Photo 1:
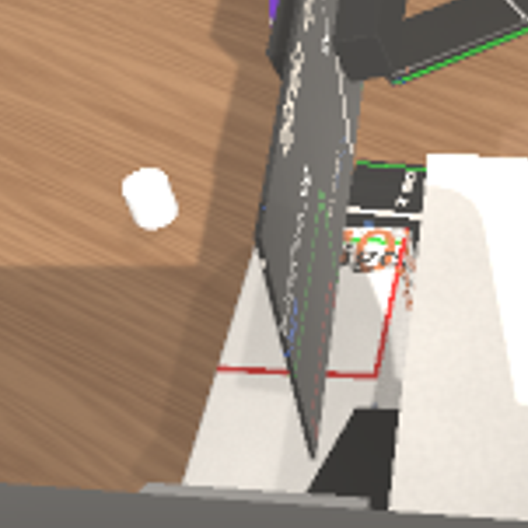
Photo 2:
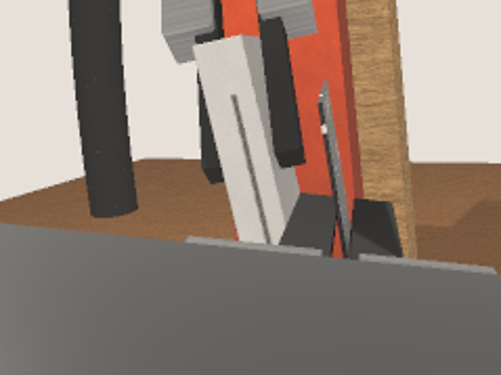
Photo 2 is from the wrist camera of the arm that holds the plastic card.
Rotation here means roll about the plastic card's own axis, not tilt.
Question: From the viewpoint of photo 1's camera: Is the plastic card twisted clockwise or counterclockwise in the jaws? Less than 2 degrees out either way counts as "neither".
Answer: Clockwise
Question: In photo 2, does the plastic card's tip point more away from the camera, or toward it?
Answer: Away
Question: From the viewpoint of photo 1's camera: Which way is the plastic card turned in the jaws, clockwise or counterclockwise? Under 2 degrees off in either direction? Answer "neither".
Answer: Clockwise
